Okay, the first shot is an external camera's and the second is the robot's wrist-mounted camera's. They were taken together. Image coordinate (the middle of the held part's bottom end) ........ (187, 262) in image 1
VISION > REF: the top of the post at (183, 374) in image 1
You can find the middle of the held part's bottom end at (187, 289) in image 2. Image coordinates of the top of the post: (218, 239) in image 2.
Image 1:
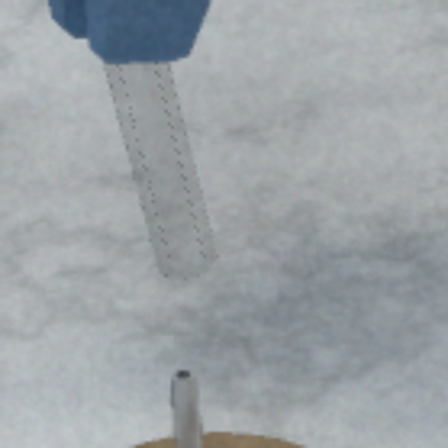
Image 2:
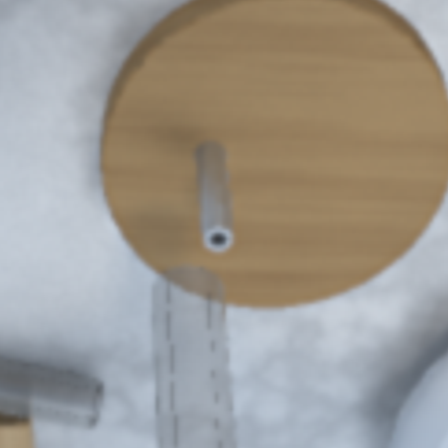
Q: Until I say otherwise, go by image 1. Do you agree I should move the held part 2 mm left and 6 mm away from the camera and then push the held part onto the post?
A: Not yet. That move goes the wrong way. Swing the held part's tail end 8° right and 4° away from the camera, pivoting on its leading end. Move the held part 2 mm left and 6 mm toward the camera. Then slide it straight on.
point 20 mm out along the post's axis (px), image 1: (173, 253)
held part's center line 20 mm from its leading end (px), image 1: (157, 144)
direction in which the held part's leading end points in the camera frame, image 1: [0.20, 0.86, 0.48]
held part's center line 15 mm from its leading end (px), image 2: (193, 385)
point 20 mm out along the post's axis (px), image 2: (227, 337)
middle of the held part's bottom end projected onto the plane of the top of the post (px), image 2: (182, 215)
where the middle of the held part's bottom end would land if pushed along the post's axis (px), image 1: (194, 353)
